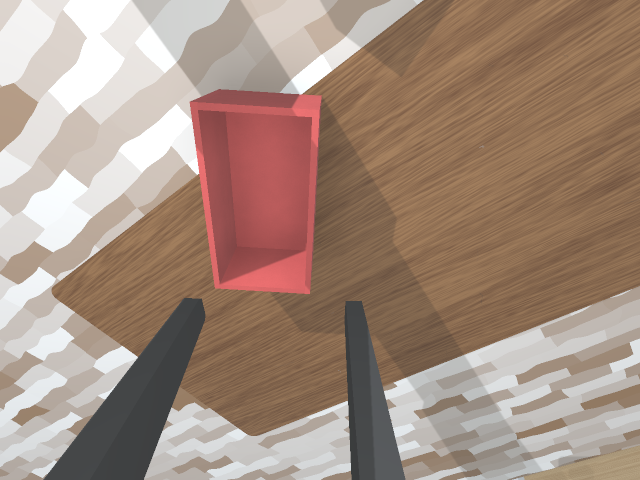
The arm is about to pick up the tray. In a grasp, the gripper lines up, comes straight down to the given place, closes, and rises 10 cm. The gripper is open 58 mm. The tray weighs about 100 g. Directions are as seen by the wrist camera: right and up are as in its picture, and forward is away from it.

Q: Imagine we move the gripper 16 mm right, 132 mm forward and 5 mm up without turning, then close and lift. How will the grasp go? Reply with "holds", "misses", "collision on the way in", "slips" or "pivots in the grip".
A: collision on the way in
